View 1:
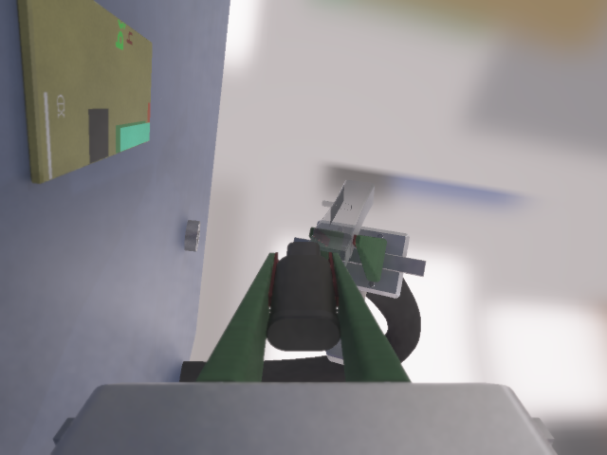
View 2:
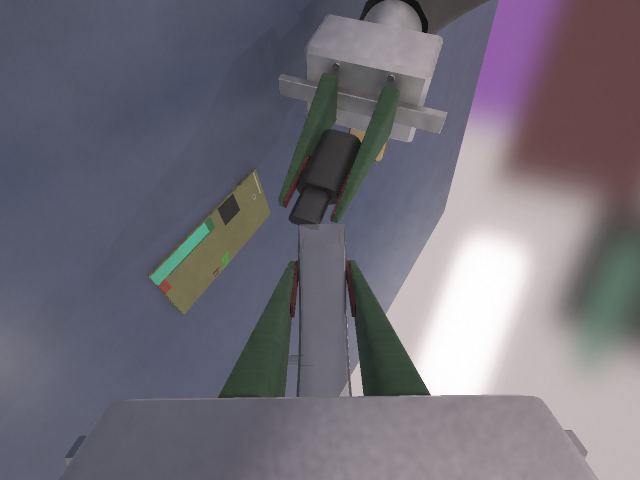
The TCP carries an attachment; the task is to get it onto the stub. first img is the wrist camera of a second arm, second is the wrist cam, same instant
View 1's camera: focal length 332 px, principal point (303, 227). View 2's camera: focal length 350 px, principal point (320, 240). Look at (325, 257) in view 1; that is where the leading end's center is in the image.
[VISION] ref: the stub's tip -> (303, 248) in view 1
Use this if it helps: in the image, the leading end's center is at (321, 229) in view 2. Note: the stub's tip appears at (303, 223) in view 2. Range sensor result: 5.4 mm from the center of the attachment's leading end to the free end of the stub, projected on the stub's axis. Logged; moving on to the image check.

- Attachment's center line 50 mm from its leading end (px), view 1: (348, 213)
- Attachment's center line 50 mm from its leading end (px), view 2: (323, 336)
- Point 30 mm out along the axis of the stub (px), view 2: (280, 272)
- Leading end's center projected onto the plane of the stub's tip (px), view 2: (325, 220)
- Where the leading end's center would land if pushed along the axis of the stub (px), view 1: (326, 262)
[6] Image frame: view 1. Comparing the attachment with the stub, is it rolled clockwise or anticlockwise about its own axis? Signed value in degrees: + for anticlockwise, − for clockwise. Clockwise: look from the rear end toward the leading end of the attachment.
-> 0.0
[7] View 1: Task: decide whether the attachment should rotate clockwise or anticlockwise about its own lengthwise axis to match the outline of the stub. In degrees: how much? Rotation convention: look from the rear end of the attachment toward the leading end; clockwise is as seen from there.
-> 0.0 deg
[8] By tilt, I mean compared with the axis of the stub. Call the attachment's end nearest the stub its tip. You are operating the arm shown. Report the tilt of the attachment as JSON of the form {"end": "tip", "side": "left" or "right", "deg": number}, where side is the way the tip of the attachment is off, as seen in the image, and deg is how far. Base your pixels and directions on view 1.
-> {"end": "tip", "side": "left", "deg": 20.8}
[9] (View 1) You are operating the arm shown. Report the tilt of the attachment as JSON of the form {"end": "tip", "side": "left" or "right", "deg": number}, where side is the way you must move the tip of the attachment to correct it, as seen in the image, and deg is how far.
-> {"end": "tip", "side": "right", "deg": 20.8}
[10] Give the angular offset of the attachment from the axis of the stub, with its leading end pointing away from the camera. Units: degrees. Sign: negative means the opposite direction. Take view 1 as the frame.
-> 6.9
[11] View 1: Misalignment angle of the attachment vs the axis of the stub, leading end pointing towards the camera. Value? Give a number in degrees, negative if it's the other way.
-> -6.9
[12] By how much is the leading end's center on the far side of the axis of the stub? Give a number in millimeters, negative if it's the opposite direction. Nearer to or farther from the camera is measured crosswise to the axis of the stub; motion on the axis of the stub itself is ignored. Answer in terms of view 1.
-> 9.0
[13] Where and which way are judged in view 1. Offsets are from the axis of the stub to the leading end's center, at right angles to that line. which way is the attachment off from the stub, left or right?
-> right
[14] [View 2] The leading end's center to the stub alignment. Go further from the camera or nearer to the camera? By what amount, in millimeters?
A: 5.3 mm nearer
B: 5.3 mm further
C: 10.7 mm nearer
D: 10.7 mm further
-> D
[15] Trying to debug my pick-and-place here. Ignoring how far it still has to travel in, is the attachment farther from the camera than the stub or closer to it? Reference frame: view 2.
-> Closer
